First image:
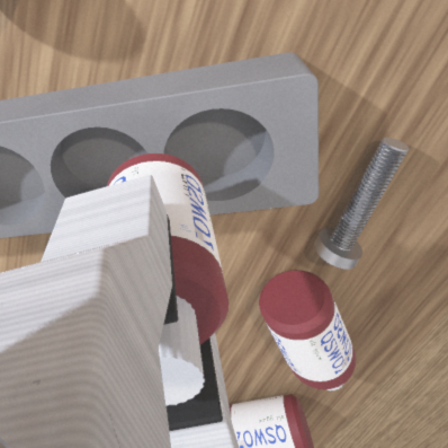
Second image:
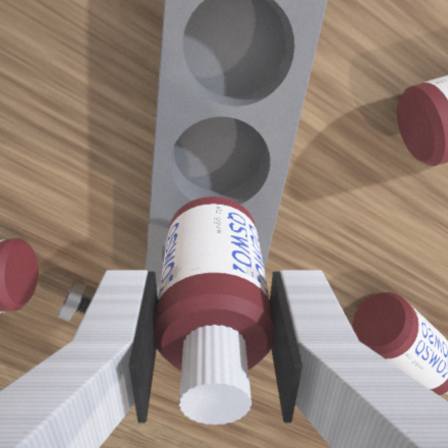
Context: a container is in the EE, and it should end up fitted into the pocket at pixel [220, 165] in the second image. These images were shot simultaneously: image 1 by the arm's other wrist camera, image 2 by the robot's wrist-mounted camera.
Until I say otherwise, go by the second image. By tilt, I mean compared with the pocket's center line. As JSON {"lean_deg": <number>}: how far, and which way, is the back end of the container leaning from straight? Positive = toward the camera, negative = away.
{"lean_deg": -4}
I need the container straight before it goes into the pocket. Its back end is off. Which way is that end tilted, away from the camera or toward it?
Away from the camera.
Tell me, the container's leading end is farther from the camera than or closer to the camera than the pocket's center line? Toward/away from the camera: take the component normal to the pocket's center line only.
Farther
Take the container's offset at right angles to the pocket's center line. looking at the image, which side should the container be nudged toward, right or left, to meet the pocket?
right
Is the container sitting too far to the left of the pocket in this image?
Yes
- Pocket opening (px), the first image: [101, 172]
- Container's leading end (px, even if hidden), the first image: [154, 190]
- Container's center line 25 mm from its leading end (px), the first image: [157, 258]
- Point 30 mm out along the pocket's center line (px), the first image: [82, 243]
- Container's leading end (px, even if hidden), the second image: [212, 229]
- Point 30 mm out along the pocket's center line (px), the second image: [225, 214]
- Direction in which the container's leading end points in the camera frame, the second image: [0.00, -0.46, 0.89]
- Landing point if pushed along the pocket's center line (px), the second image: [211, 210]
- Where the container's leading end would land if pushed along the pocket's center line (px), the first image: [156, 167]
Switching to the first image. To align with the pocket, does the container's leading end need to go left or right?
Left
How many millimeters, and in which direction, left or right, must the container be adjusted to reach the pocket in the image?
16.2 mm, left
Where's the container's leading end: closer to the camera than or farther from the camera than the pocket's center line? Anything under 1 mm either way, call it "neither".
Closer
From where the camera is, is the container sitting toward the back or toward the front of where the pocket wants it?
front
